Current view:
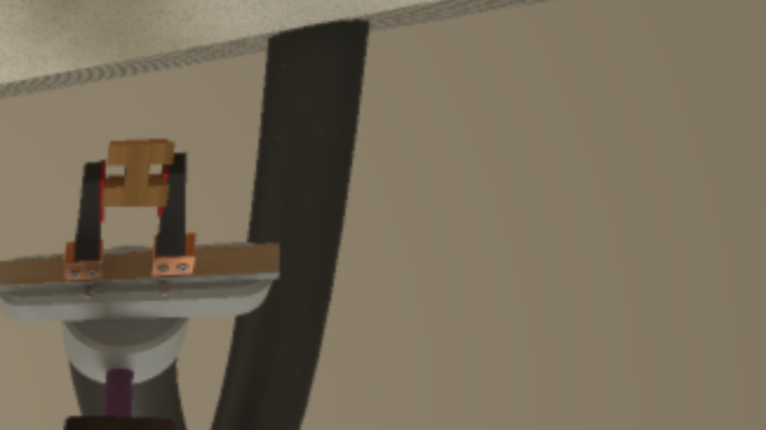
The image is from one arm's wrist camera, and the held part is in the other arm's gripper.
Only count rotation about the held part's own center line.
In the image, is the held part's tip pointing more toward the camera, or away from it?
toward
